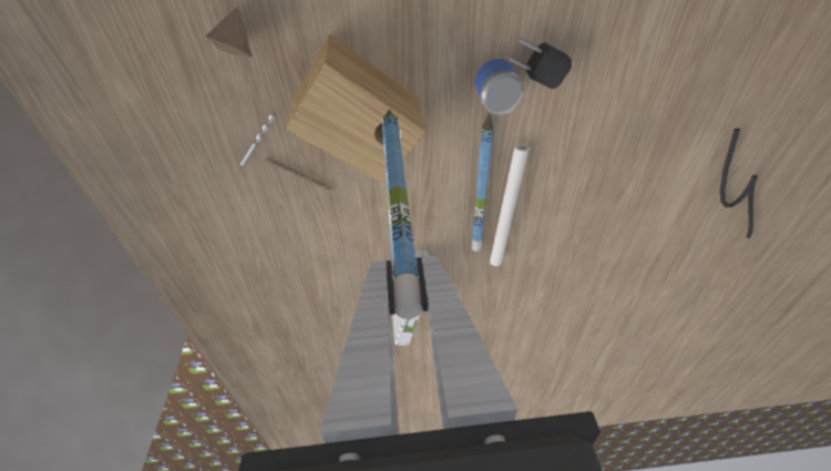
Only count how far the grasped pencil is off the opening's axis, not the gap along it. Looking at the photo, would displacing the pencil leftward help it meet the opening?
Yes
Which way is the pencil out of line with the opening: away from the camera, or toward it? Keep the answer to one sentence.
It is out of line toward the camera.
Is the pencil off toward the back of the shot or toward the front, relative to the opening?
Toward the front
